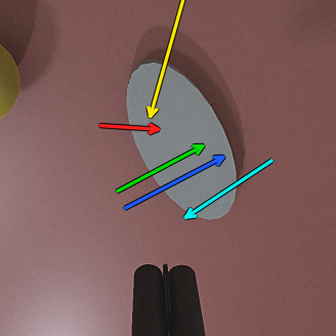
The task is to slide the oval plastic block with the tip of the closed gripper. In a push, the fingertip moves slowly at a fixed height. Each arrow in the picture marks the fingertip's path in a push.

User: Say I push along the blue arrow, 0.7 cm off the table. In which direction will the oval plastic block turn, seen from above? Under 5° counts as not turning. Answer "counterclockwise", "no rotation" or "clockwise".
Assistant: counterclockwise
